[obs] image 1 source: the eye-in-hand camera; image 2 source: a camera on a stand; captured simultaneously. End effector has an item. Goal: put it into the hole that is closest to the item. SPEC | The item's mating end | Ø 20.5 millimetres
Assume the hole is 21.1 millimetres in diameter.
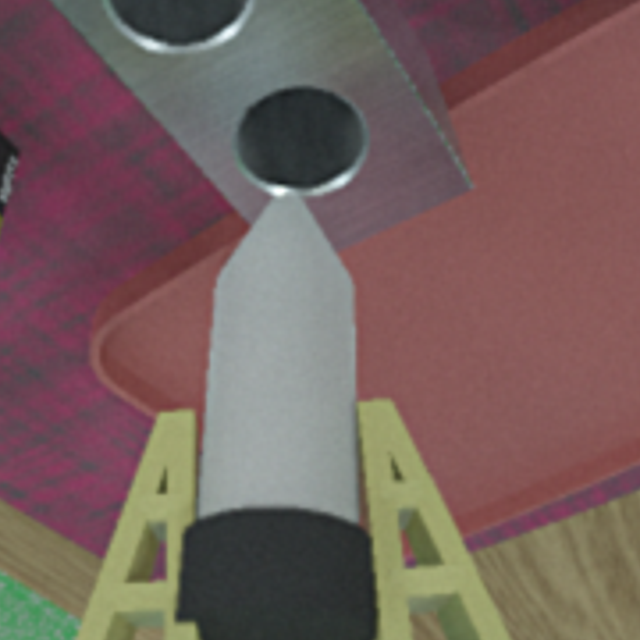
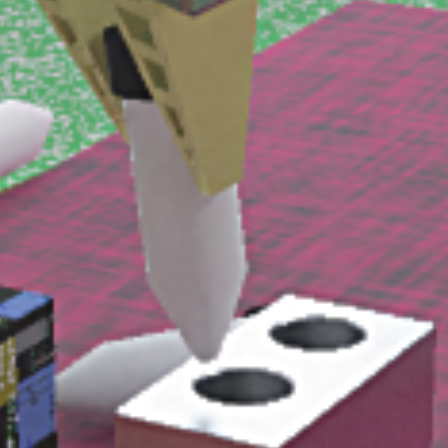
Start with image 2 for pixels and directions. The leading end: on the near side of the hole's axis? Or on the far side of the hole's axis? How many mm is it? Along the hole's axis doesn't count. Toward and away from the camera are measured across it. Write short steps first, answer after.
Image 2: leading end at (208,358), hole at (243,385)
Image 1: leading end at (287,203), hole at (300,143)
Let g be the gap along the axis, d the offset away from image 2's camera, and s the offset to the right in image 2
s ≈ -7.5 mm
In image 2 it looks 5.6 mm out along the axis: 0.92 g + 0.39 d = 5.6
In image 1 it looks -3.4 mm across the axis (right is positive): -0.8 d + 0.6 s = -3.4
Solving: g = 6.7 mm, d = -1.4 mm
Answer: near side, 1.4 mm
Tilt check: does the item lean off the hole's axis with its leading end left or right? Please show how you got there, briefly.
Leading end at (208,358)
30 mm back along its center line: (190,221)
If it were straight, that would be at (208,221)
The difference has a component of 18.3 px left
At about 4.92 px/mm, that's 18.3 / 4.92 = 3.7 mm
Its rear end leans asin(3.7 / 30) = 7° that way, so its leading end points right
Answer: right
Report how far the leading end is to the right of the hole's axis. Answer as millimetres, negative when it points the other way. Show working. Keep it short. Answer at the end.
Leading end at (208,358), hole at (243,385)
Gap along the axis ≈ 6.7 mm
Pushed straight in, it lands at (208,388)
Its miss has a component of 35.7 px left
Scale that way ≈ 4.78 px/mm
Offset = 35.7 / 4.78 = 7.5 mm
Answer: -7.5
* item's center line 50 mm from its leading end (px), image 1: (279,481)
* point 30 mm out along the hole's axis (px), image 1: (316,271)
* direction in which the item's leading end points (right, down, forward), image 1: [0.05, -0.82, 0.57]
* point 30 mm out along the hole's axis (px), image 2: (244,250)
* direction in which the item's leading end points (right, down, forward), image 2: [0.13, 0.91, 0.40]
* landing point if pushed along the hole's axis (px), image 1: (284,178)
